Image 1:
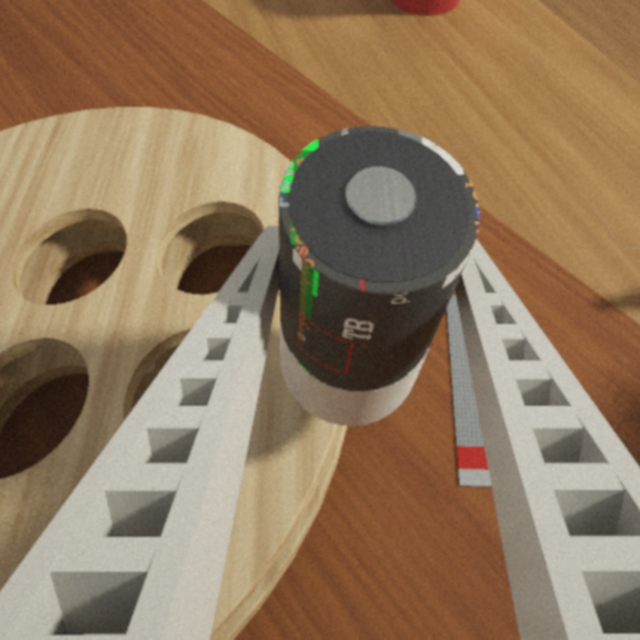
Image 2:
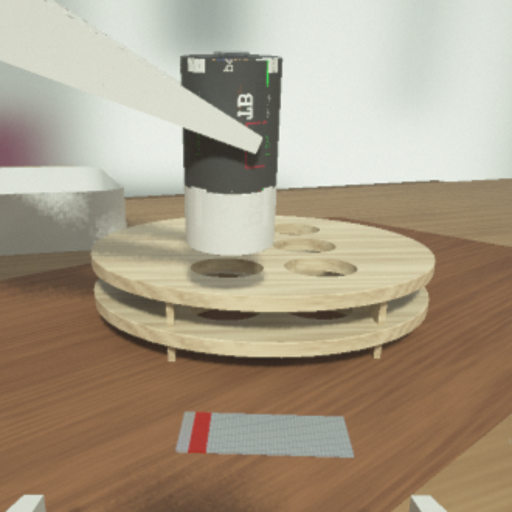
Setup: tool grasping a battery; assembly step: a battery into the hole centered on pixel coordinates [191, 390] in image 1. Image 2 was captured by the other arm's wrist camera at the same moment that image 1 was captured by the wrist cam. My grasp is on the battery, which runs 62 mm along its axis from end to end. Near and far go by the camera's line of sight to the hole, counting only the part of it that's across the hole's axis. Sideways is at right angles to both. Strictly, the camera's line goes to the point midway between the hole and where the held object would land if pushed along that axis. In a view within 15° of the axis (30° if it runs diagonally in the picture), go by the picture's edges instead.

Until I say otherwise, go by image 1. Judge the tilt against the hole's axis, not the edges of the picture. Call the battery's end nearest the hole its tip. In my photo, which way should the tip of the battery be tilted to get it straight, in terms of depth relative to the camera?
Toward the camera
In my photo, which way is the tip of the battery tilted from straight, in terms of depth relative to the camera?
Away from the camera
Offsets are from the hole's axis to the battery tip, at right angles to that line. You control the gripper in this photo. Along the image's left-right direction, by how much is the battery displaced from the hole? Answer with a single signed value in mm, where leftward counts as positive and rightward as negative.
-38.9 mm
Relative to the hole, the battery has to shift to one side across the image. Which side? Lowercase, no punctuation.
left
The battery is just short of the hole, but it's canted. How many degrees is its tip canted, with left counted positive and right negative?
+5°
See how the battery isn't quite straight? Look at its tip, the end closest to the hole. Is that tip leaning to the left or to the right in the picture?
Left
